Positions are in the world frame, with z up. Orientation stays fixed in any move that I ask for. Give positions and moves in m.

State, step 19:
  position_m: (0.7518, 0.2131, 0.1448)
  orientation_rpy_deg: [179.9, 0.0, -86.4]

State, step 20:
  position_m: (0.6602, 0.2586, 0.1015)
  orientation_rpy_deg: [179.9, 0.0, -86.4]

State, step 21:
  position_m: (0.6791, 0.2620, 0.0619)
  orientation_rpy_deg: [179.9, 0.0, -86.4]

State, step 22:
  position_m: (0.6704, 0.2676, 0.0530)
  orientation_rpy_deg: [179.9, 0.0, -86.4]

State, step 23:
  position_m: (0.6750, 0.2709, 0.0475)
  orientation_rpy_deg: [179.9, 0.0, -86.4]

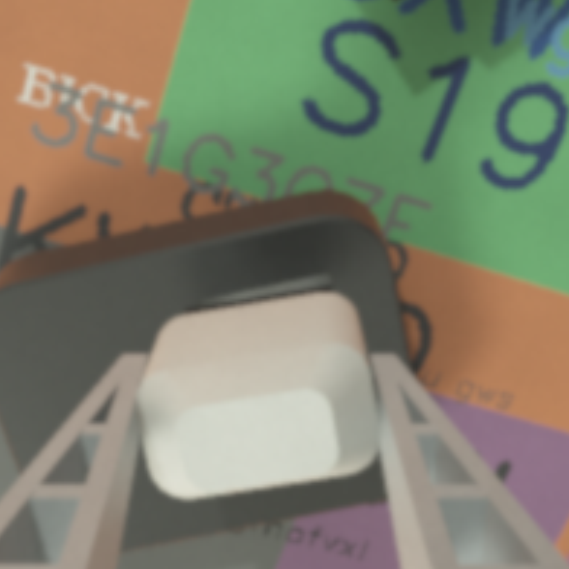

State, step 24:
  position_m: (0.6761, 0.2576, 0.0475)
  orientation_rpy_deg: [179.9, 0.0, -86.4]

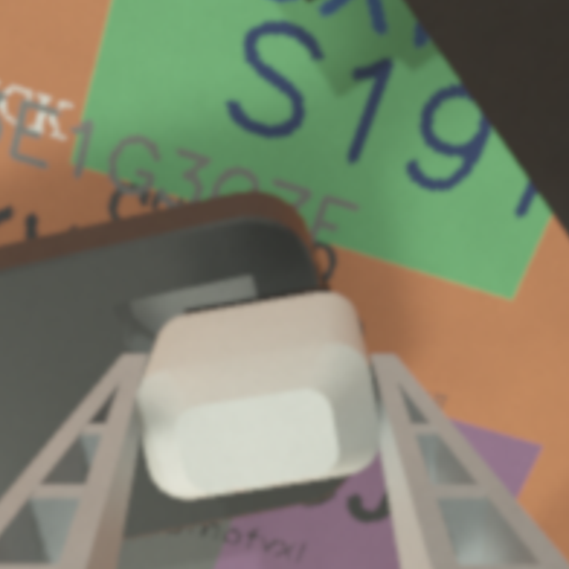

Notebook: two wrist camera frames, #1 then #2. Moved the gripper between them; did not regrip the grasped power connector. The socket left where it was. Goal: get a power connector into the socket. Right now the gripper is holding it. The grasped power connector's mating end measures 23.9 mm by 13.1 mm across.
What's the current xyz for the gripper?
(0.6761, 0.2576, 0.0475)

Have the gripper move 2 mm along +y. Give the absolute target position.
(0.6761, 0.2596, 0.0475)
